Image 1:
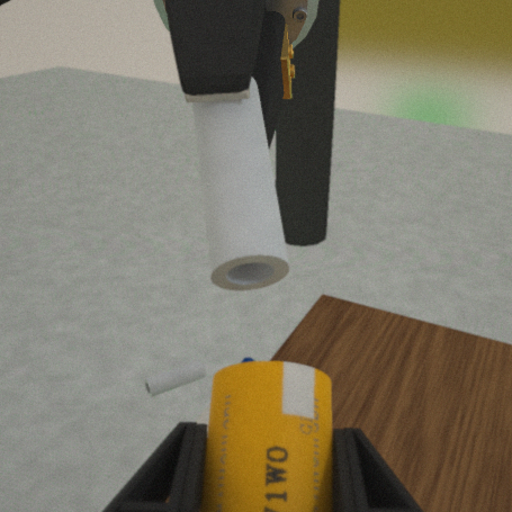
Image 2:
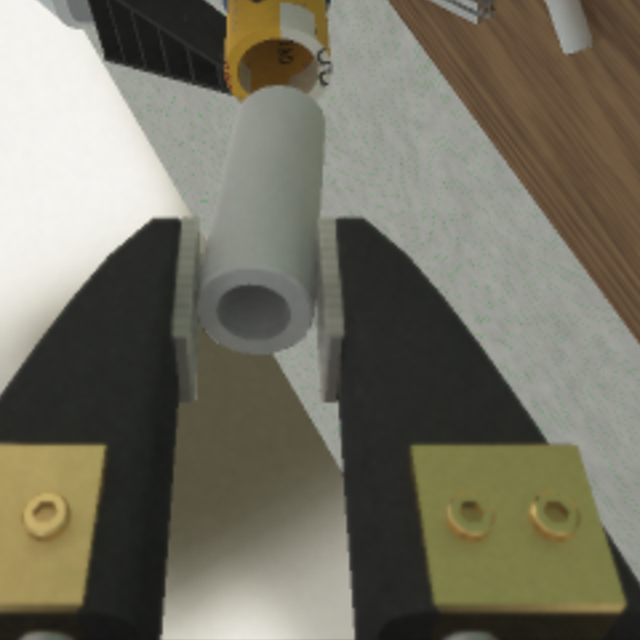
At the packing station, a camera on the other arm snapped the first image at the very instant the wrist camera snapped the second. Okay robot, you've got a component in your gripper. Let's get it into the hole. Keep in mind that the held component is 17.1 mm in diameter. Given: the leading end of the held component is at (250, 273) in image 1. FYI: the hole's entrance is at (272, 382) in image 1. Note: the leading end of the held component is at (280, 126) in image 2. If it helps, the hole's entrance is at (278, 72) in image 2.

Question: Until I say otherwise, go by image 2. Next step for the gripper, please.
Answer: Swing the component's tail end 4.7 degrees right and 10.3 degrees to the far side, pivoting on its tip. Move the component 5.7 mm to the far side. Then slide it straight in.
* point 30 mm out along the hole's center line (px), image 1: (277, 250)
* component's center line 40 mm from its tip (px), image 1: (229, 128)
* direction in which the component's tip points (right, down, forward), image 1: [0.16, 0.88, -0.44]
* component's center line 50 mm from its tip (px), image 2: (255, 302)
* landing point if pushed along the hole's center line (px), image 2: (278, 50)
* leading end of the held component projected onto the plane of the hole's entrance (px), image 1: (242, 382)
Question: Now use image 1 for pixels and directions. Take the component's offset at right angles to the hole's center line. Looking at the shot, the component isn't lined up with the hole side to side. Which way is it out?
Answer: Left
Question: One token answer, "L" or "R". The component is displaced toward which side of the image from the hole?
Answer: L
